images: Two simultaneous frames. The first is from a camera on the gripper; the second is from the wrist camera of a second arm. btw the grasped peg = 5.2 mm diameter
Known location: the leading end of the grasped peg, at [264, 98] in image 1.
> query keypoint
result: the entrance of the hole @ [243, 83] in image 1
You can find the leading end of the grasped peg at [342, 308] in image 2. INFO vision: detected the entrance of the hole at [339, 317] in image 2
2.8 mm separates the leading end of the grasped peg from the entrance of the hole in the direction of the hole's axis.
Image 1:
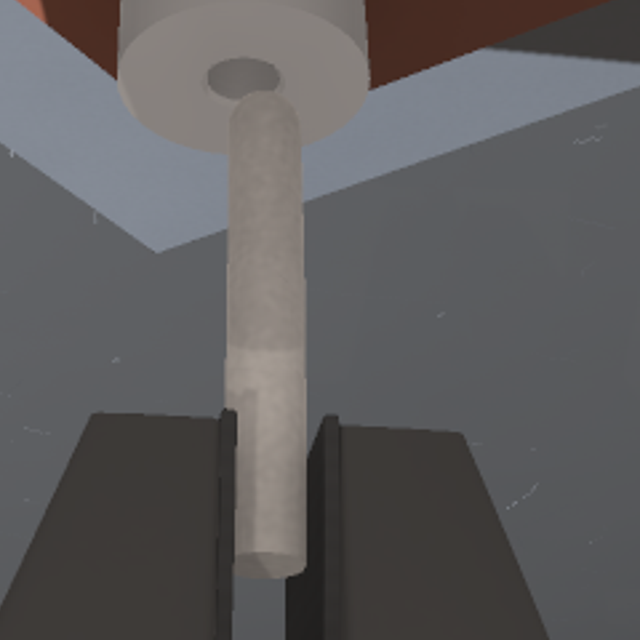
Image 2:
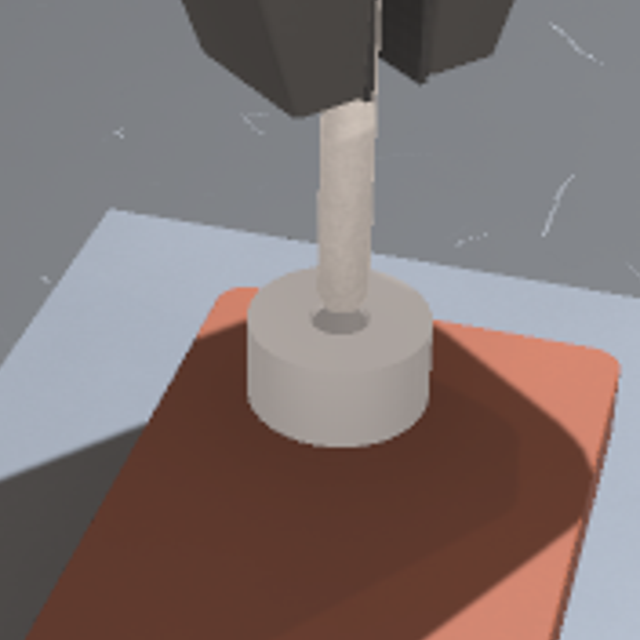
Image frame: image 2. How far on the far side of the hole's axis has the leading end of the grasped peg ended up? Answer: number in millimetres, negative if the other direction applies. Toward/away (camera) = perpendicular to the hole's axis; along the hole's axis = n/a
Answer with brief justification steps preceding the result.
Image 2: tip at [342, 308], hole at [339, 317]
Image 1: tip at [264, 98], hole at [243, 83]
Let g be the gap along the axis, d the offset away from image 2's camera, and s the offset to the right in image 2
s ≈ 0.2 mm
In image 2 it looks 0.9 mm out along the axis: 0.82 g + 0.58 d = 0.9
In image 1 it looks 1.5 mm across the axis (right is positive): -0.67 d - 0.74 s = 1.5
Solving: g = 2.8 mm, d = -2.5 mm
Answer: -2.5
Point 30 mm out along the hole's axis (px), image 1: [241, 458]
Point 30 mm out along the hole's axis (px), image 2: [348, 57]
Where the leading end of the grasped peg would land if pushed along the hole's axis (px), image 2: [341, 331]
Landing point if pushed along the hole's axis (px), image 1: [263, 67]
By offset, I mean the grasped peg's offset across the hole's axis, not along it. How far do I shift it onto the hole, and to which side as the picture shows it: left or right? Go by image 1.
1.5 mm to the left
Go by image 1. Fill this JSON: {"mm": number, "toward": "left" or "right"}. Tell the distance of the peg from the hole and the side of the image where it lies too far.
{"mm": 1.5, "toward": "right"}
